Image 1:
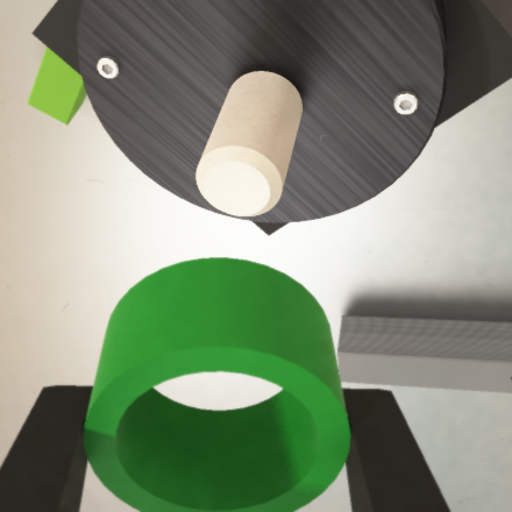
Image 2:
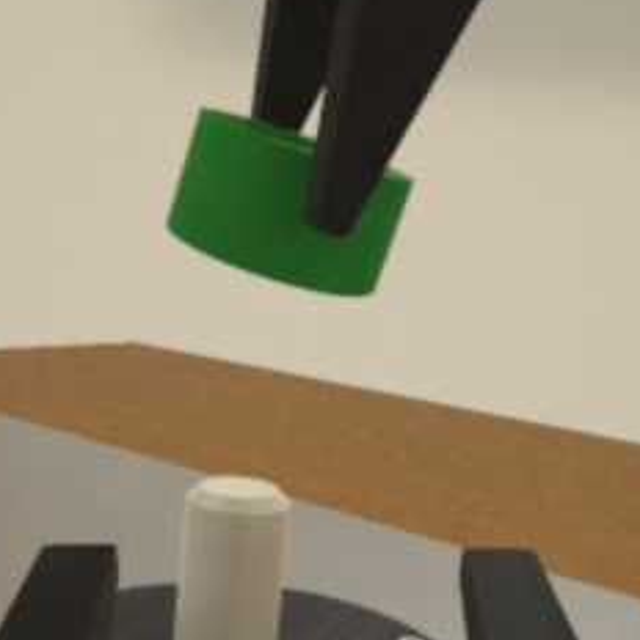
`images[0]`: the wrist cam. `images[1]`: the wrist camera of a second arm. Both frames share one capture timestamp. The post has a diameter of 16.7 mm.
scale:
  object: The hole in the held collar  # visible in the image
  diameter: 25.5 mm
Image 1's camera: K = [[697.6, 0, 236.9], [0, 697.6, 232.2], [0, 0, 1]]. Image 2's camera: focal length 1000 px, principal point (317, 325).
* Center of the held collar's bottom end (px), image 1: (219, 348)
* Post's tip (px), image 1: (236, 189)
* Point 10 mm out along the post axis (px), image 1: (225, 223)
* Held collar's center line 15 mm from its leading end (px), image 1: (217, 428)
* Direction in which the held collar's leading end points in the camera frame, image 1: [-0.01, -0.54, 0.84]
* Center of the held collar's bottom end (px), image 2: (271, 257)
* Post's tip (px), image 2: (239, 487)
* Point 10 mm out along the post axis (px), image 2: (245, 426)
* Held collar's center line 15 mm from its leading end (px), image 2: (302, 163)
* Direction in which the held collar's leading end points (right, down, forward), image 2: [-0.32, 0.92, 0.23]
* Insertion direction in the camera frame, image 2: [-0.10, 0.99, 0.09]
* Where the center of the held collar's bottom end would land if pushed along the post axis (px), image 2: (248, 496)
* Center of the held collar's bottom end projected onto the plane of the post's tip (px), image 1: (263, 192)
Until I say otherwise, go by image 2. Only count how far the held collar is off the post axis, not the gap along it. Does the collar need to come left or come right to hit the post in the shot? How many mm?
Left, 1.5 mm
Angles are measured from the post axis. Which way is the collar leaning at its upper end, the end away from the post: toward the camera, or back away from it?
Toward the camera
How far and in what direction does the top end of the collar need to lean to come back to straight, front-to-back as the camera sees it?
9° away from the camera
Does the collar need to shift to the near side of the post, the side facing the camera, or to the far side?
far
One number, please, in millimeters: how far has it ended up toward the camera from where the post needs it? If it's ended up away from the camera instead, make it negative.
+4.9 mm
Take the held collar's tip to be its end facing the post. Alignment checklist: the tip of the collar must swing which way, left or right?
right
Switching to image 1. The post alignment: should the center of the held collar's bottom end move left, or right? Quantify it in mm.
Left, 5.0 mm
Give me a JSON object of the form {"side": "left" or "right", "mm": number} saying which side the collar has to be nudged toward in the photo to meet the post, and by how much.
{"side": "left", "mm": 5.0}
